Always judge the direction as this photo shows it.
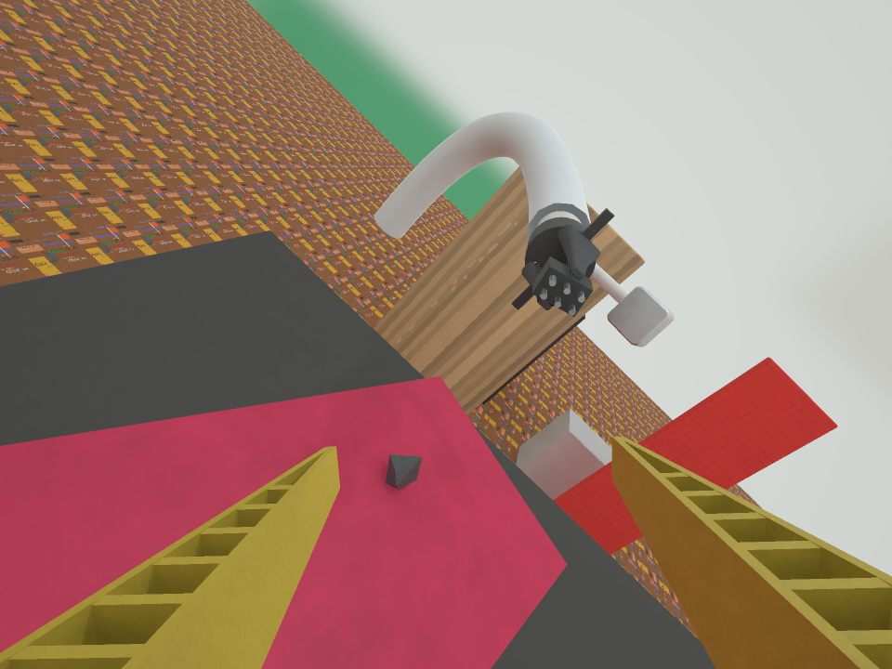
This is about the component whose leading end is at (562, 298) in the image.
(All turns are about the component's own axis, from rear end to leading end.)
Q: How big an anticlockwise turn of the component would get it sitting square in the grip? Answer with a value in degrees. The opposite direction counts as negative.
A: -12
